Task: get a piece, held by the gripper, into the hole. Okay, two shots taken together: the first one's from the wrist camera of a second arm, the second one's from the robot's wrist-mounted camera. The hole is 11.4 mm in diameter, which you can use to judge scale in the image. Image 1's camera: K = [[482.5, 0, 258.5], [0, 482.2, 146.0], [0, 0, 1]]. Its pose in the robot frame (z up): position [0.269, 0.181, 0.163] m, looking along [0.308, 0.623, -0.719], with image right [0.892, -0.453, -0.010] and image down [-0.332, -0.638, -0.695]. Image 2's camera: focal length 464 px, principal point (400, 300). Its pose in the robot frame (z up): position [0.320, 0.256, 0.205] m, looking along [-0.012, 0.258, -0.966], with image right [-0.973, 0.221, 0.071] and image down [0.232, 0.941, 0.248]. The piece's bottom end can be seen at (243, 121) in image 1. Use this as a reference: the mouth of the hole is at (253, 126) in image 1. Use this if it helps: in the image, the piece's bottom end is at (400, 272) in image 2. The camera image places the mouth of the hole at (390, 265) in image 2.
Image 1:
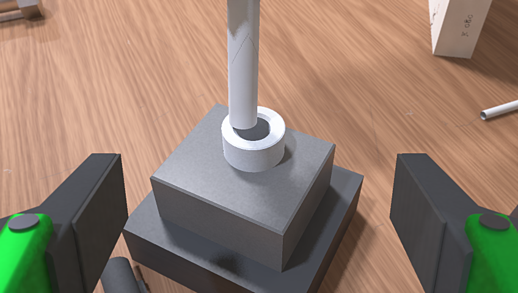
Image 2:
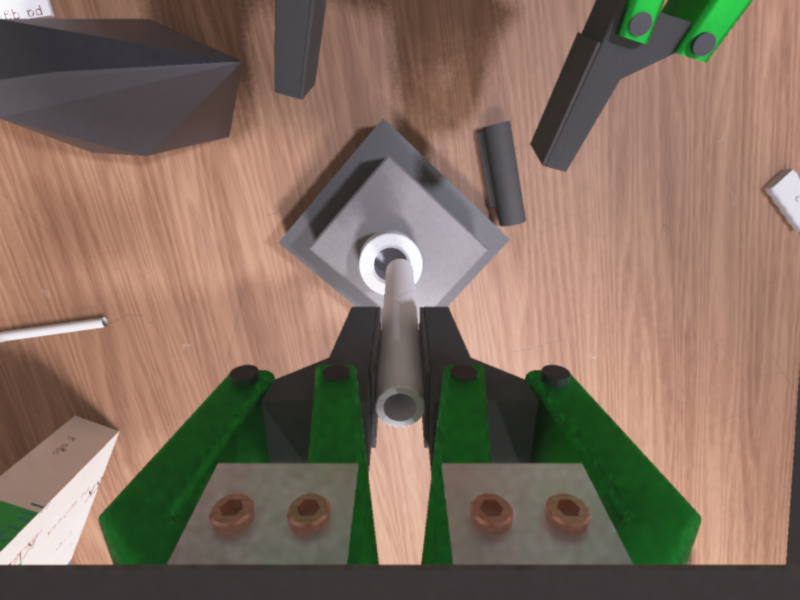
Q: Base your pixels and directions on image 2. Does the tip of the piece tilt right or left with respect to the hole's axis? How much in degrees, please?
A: 4° right
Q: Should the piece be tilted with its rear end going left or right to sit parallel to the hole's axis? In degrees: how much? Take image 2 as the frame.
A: 4° right
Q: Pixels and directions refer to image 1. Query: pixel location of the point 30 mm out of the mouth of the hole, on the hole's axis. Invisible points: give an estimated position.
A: (251, 48)
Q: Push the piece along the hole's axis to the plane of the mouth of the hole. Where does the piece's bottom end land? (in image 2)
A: (399, 271)
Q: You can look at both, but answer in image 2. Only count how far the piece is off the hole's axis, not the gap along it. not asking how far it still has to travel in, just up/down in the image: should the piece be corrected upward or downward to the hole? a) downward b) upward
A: b
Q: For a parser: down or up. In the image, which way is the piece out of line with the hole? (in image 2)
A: down
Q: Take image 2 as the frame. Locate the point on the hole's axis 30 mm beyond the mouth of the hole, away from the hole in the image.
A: (396, 284)
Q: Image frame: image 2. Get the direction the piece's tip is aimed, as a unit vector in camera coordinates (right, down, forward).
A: [0.00, -0.39, 0.92]
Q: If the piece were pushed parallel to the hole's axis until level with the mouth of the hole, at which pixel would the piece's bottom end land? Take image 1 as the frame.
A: (243, 123)
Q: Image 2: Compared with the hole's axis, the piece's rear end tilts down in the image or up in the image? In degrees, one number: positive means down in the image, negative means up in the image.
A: 8
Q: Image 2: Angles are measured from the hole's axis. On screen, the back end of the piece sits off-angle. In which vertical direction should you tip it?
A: Up
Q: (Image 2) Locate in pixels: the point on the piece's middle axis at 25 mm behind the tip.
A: (400, 301)
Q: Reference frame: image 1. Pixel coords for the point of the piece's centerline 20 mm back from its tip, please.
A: (243, 65)
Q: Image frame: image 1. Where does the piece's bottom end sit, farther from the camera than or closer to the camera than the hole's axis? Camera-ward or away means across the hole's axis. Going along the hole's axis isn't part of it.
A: farther
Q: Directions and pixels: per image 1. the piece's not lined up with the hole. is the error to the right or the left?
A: to the left
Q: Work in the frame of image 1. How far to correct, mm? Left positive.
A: -3 mm
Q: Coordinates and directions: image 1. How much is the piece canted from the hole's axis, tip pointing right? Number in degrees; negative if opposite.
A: -2
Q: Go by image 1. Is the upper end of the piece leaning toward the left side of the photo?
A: No
